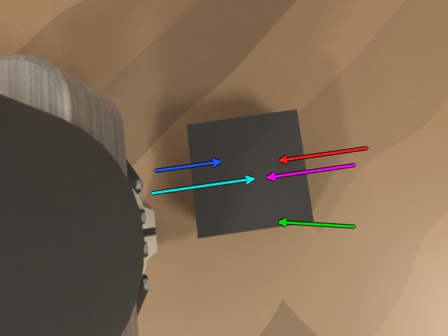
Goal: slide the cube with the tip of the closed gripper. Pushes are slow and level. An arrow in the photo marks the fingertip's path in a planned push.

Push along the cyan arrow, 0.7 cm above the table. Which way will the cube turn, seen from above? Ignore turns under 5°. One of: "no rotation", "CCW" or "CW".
no rotation
